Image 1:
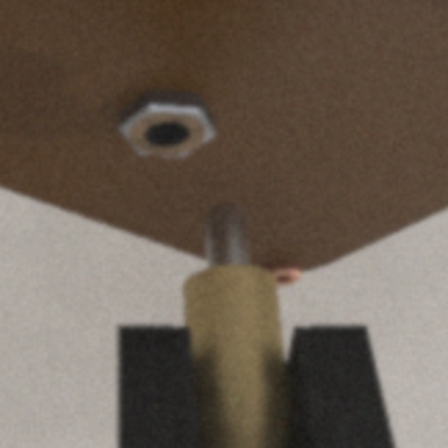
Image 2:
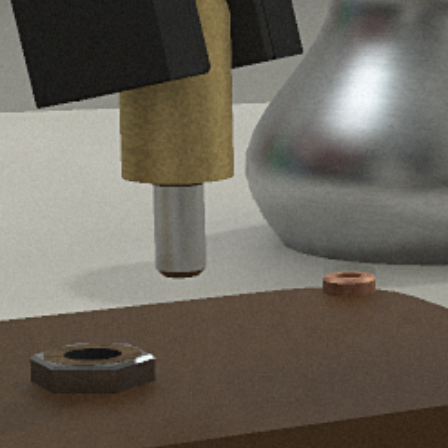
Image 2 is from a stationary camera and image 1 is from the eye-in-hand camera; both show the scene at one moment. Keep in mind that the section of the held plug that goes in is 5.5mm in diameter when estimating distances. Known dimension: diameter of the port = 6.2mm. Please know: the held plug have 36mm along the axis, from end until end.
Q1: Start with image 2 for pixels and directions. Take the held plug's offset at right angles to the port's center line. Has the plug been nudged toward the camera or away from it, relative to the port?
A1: Away from it
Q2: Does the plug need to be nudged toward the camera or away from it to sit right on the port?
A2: Toward it
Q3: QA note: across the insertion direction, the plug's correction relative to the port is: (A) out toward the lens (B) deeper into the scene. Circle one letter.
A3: A
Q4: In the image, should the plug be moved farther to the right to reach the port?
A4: No
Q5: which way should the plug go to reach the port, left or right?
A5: left
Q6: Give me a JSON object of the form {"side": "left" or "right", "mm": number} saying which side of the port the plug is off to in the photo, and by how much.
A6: {"side": "right", "mm": 10}
